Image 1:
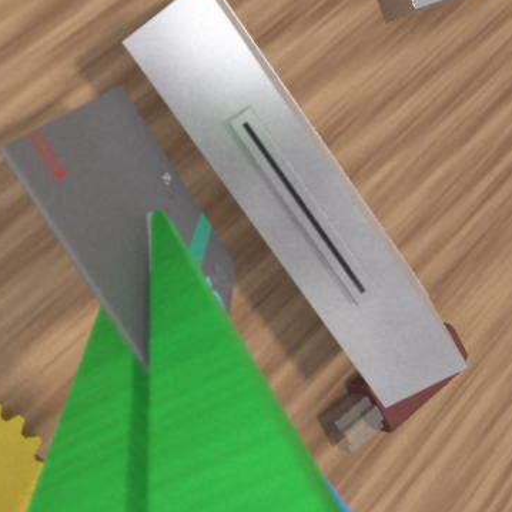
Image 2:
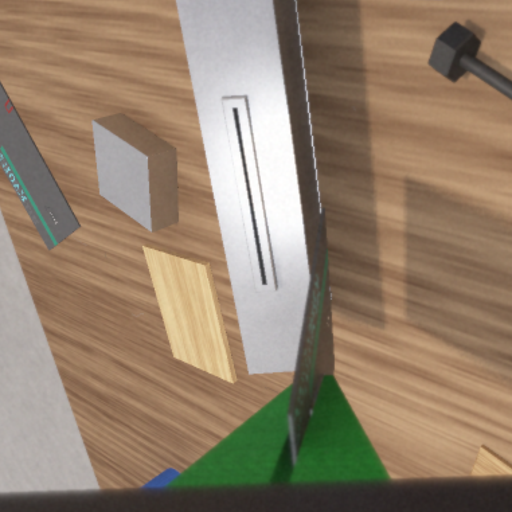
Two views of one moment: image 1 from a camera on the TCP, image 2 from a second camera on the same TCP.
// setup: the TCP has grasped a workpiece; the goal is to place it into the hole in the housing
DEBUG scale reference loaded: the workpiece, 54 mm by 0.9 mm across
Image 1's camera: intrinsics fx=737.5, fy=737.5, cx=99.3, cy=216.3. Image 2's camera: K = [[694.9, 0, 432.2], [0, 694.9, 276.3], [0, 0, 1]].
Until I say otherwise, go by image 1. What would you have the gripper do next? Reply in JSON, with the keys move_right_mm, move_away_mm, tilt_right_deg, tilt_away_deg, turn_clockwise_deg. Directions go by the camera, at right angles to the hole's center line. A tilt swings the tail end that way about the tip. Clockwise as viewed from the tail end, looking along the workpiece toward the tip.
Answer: {"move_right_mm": 31.9, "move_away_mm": 9.5, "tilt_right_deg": 1, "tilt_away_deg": 2, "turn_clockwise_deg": -3}
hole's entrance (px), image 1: (305, 209)
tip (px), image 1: (178, 177)
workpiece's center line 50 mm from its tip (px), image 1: (146, 235)
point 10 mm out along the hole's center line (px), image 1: (307, 221)
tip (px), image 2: (328, 290)
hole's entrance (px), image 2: (250, 201)
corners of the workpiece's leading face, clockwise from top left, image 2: (322, 211), (325, 211), (334, 359), (331, 359)
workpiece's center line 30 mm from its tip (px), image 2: (321, 349)
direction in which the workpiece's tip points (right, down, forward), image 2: [-0.07, -0.50, 0.86]
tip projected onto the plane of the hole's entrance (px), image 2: (330, 278)
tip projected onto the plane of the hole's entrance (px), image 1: (180, 170)
